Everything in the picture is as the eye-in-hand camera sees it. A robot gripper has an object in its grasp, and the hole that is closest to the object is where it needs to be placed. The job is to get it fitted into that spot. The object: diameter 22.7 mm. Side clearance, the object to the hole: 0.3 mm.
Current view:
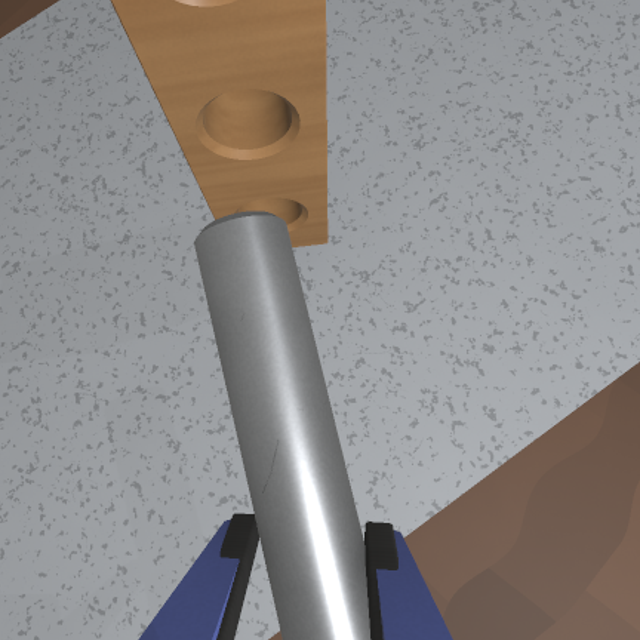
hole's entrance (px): [248, 128]
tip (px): [239, 227]
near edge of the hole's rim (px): [246, 95]
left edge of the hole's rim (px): [203, 130]
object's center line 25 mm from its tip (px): [262, 327]
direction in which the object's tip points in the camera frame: [-0.23, -0.97, 0.10]
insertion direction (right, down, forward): [-0.08, -0.97, 0.23]
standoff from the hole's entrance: 29.5 mm
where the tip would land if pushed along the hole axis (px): [231, 122]

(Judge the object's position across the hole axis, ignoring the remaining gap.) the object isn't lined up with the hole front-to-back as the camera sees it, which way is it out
forward, toward the camera

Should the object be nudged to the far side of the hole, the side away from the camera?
Yes

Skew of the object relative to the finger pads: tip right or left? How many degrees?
15° left

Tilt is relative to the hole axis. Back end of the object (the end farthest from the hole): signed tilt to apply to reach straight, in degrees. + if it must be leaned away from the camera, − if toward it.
-7°

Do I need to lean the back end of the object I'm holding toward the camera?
Yes.
